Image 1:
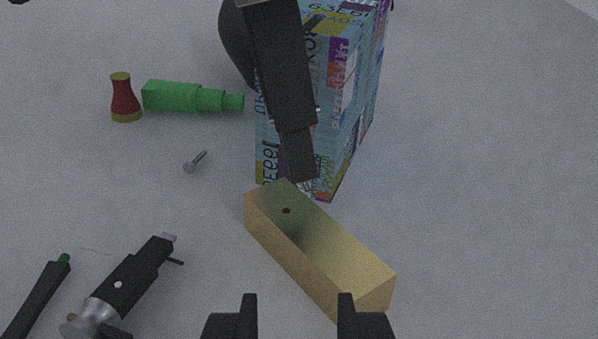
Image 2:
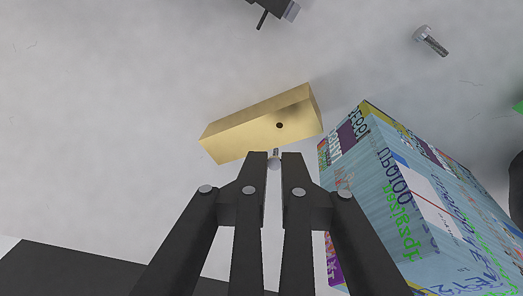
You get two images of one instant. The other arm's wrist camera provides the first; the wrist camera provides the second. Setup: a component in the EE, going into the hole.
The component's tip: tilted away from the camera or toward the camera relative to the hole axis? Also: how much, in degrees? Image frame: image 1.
2° away
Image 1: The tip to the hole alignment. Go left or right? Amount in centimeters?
0.92 cm left
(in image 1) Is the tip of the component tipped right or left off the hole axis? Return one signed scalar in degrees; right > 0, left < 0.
18
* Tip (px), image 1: (307, 190)
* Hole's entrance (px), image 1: (286, 210)
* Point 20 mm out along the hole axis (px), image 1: (287, 175)
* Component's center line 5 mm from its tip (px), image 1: (305, 182)
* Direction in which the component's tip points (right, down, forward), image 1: [0.27, 0.77, 0.58]
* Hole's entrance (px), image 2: (279, 125)
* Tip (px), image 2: (276, 149)
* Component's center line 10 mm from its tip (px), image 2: (275, 156)
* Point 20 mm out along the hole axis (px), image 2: (276, 146)
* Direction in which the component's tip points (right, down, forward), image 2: [0.11, -0.36, 0.93]
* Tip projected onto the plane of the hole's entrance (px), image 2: (277, 138)
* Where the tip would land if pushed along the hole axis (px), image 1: (306, 210)
